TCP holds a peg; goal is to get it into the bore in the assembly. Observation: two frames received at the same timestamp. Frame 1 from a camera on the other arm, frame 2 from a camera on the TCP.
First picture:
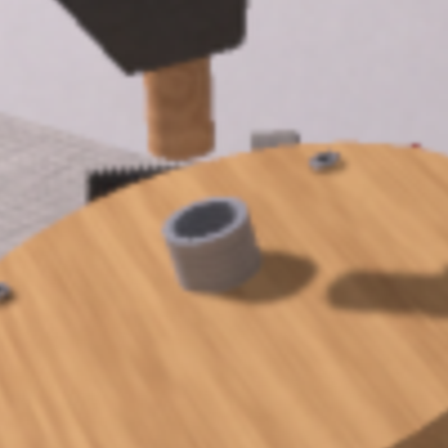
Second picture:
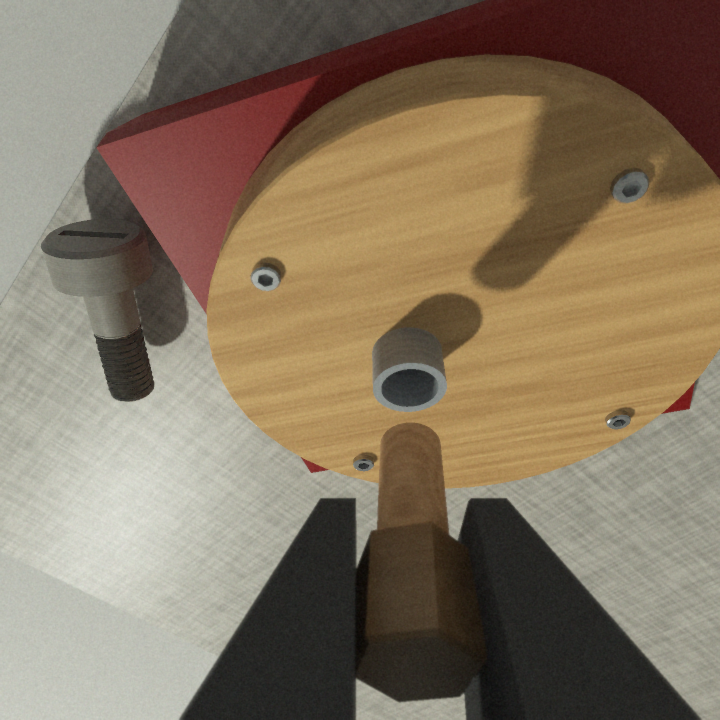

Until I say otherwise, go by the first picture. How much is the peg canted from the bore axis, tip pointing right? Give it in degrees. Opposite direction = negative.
-13
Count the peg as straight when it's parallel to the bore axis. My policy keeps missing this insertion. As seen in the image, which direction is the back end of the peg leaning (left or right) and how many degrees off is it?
Right, 13 degrees
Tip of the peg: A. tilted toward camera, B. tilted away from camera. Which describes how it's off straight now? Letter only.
A
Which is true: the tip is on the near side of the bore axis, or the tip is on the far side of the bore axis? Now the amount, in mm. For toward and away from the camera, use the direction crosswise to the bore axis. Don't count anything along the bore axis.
Far side, 0.7 mm
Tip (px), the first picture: (181, 147)
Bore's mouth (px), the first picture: (204, 219)
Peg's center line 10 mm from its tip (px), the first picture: (178, 81)
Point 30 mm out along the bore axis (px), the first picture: (146, 35)
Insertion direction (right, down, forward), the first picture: [0.27, 0.86, 0.43]
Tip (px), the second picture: (410, 445)
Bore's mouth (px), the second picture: (409, 388)
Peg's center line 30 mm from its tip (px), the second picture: (415, 626)
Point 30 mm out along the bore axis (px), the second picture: (423, 557)
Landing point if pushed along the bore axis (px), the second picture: (406, 389)
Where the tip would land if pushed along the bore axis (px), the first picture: (203, 218)
